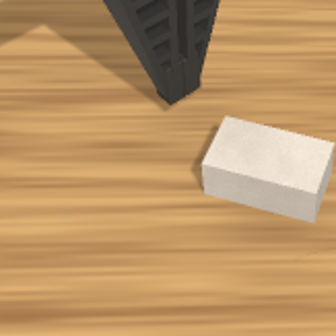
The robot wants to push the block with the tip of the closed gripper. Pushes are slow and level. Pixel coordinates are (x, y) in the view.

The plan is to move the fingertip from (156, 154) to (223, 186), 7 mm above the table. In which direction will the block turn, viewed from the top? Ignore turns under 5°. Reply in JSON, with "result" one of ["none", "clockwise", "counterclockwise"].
{"result": "counterclockwise"}
